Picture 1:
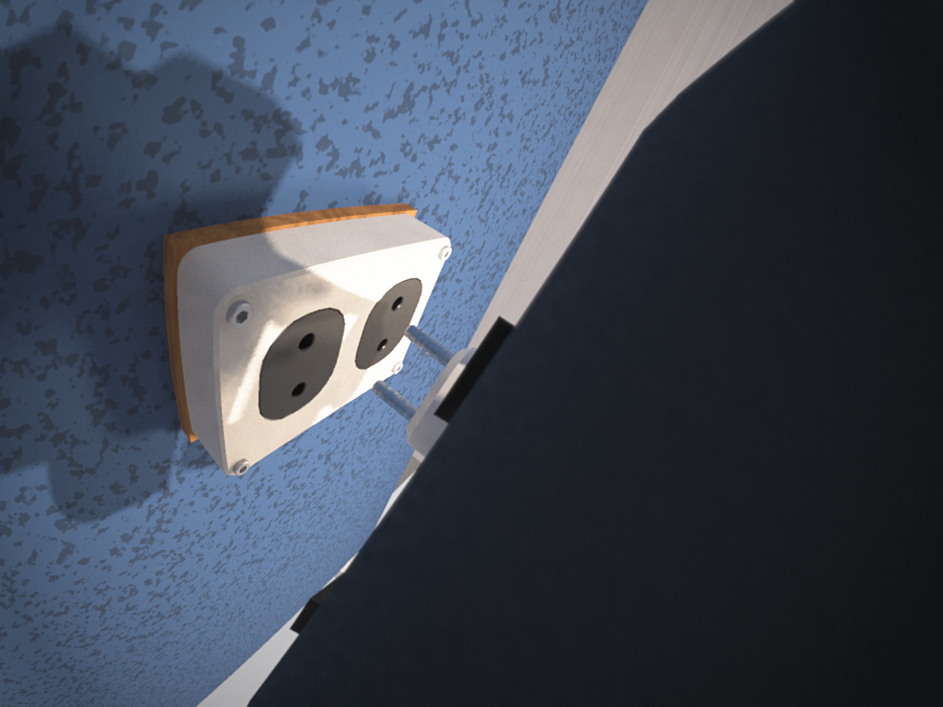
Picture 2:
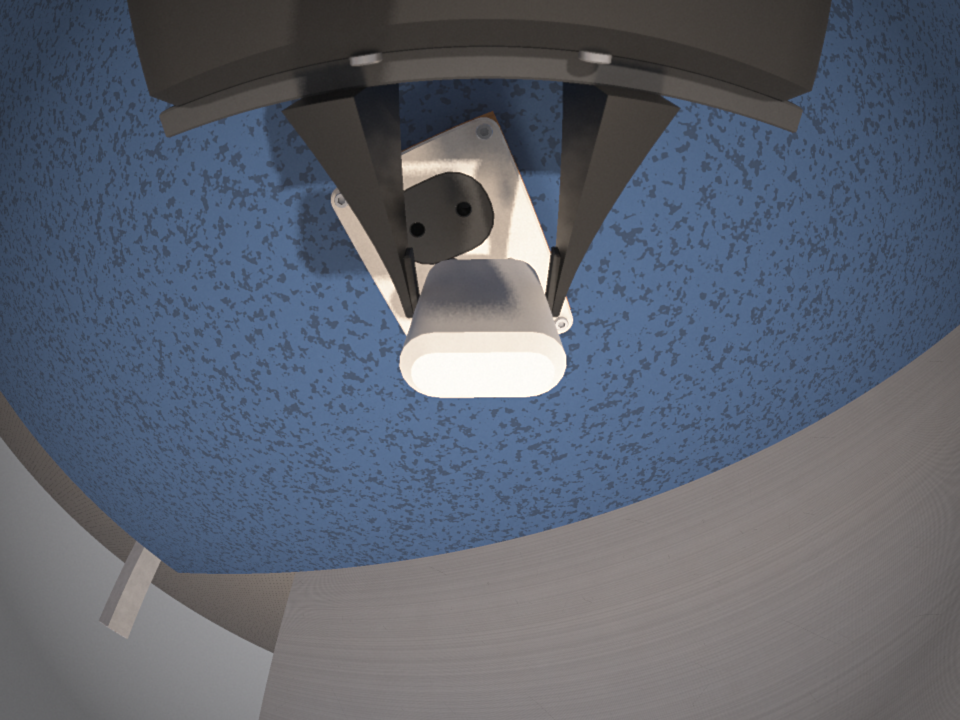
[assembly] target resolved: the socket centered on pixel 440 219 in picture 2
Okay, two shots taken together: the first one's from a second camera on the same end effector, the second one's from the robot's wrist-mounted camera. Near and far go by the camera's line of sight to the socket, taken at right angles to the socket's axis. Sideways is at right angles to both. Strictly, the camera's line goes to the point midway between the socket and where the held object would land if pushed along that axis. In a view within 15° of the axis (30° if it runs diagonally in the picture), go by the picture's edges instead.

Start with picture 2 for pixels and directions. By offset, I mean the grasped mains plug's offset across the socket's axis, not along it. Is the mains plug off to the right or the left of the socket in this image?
The right
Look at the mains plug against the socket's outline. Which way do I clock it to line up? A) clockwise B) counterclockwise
B
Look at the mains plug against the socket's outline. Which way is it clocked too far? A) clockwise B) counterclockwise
A
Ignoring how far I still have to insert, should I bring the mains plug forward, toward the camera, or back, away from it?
I should bring it forward.
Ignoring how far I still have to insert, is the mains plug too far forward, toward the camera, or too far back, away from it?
It's too far back.
